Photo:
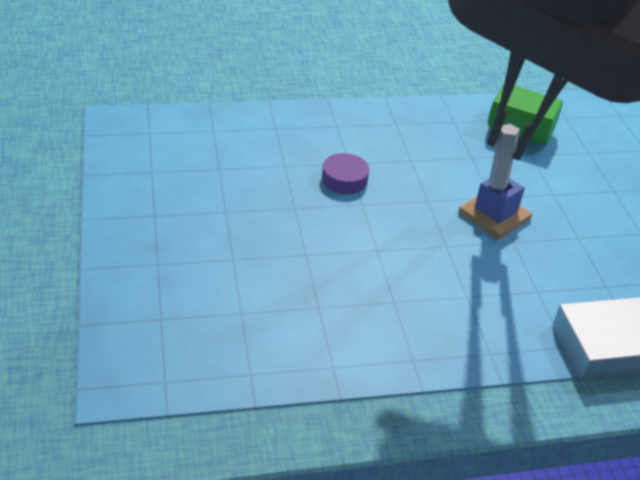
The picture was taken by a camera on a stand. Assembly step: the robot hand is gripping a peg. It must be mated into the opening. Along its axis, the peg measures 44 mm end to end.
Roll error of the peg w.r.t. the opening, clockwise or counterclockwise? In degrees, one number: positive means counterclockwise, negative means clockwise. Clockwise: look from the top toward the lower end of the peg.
+18

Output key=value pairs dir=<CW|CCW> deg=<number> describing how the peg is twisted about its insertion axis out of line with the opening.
dir=CCW deg=18

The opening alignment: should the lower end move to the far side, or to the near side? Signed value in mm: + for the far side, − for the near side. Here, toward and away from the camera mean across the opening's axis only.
+4

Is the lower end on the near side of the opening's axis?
Yes
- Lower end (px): [498, 184]
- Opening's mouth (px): [502, 185]
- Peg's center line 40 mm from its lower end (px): [508, 135]
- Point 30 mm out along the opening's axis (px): [512, 149]
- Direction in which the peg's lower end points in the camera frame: [-0.03, 0.76, 0.65]
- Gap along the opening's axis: 3 mm
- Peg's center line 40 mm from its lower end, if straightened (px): [511, 136]
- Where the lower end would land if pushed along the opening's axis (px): [497, 187]
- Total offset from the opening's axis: 5 mm
